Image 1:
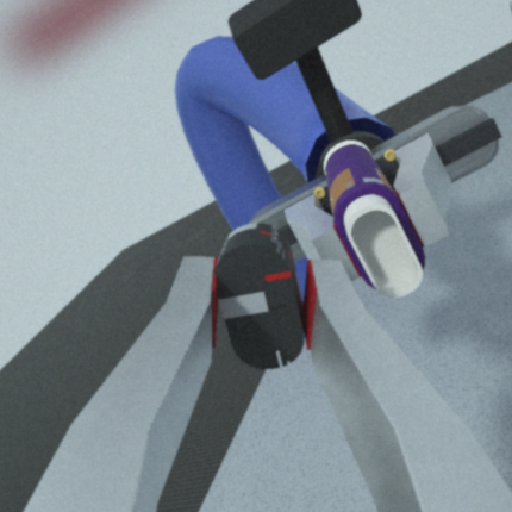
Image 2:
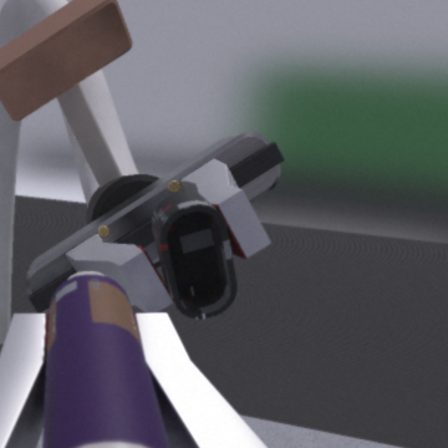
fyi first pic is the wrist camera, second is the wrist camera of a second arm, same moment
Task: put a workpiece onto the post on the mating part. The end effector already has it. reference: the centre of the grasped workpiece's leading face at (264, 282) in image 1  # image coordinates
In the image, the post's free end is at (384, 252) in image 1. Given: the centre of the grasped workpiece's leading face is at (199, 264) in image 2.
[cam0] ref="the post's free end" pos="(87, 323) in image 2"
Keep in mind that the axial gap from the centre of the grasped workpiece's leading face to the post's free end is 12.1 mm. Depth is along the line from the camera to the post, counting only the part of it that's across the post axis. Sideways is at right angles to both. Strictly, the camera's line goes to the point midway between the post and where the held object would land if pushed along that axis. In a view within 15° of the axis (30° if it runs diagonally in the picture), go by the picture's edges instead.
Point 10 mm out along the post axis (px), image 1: (390, 265)
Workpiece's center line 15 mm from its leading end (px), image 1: (260, 306)
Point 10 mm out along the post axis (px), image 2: (86, 309)
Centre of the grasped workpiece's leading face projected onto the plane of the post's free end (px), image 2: (209, 279)
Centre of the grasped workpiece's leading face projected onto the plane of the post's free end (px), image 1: (266, 265)

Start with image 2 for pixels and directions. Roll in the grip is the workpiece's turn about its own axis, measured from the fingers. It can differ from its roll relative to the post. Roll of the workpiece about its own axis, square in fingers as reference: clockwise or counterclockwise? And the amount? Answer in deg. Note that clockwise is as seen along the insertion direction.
Counterclockwise, 15°

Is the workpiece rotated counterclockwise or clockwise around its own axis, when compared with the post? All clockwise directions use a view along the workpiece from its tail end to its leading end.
Clockwise

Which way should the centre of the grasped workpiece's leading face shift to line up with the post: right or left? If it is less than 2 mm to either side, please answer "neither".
Left

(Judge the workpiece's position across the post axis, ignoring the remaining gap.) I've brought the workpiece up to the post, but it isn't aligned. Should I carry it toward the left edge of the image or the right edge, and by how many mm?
The left edge, 33 mm

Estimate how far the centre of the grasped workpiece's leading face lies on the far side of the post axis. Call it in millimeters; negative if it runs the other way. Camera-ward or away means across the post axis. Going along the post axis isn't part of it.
0

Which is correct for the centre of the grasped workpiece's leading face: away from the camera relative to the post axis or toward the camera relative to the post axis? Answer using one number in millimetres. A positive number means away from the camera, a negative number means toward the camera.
0
